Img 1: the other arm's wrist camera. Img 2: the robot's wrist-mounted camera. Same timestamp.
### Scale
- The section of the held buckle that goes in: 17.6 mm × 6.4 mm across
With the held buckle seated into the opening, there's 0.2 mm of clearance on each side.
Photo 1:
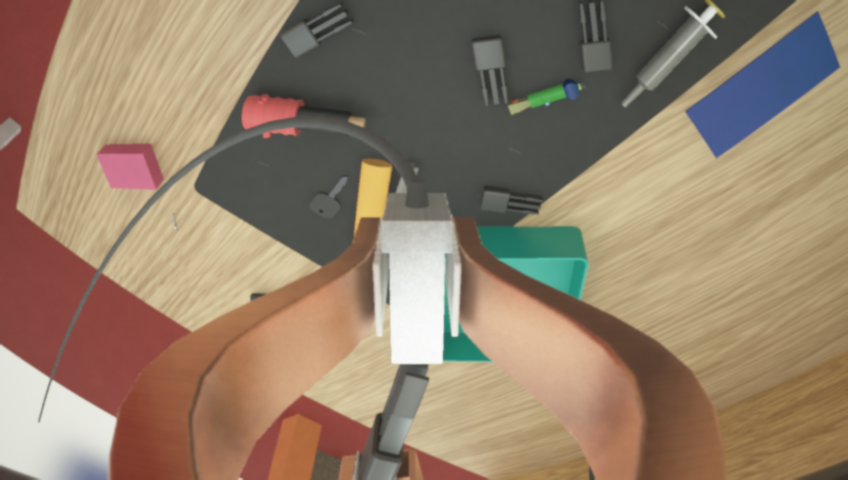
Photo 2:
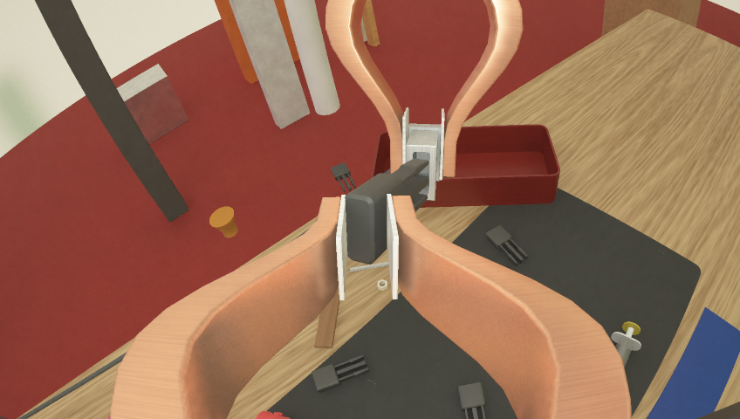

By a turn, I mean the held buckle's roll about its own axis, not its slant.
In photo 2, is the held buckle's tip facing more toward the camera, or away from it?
away
